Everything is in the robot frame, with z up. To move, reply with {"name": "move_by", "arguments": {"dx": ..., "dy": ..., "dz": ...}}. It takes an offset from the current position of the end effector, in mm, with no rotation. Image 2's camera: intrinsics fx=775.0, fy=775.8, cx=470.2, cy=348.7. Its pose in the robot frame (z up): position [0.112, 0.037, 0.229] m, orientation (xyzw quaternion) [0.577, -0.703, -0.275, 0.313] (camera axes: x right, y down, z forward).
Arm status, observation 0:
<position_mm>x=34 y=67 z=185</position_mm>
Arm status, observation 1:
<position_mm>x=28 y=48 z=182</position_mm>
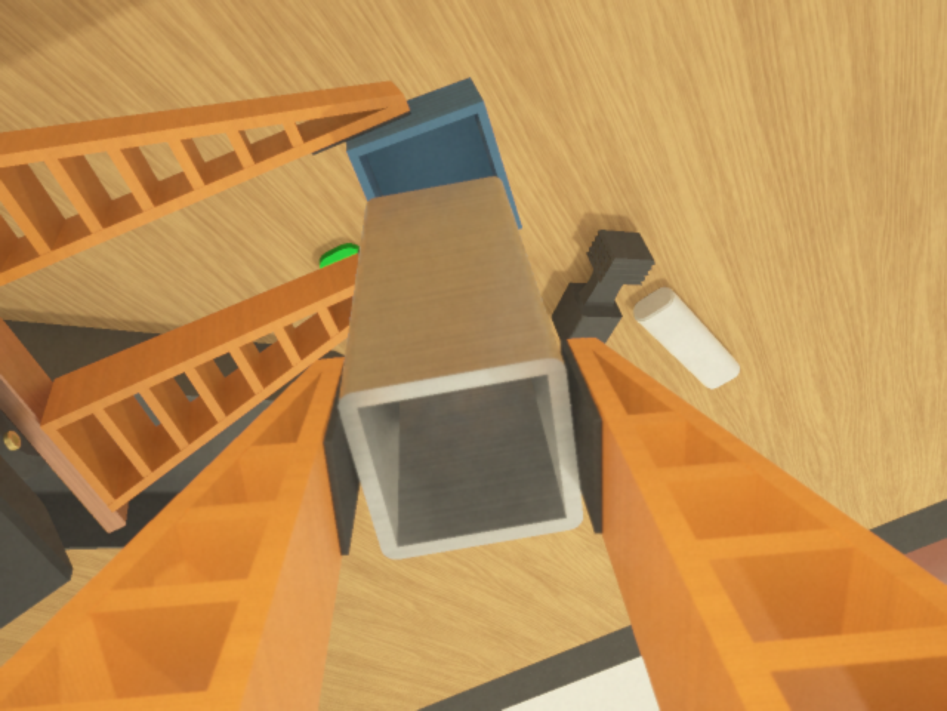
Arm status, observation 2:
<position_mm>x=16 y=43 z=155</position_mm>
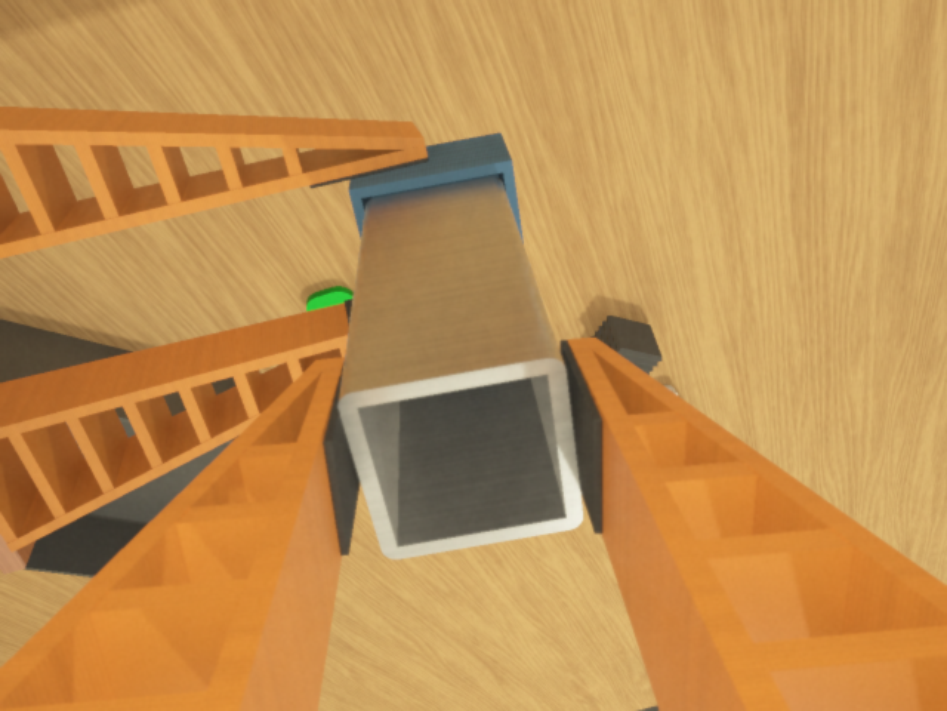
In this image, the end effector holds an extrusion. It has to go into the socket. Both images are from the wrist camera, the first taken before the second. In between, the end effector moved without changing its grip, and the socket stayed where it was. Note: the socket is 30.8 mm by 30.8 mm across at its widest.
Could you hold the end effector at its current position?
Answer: {"name": "move_by", "arguments": {"dx": 0, "dy": 0, "dz": 0}}
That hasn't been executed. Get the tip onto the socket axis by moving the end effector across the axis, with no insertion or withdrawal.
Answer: {"name": "move_by", "arguments": {"dx": 0, "dy": 0, "dz": 0}}
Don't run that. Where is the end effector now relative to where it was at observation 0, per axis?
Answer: x=-18 y=-24 z=-30
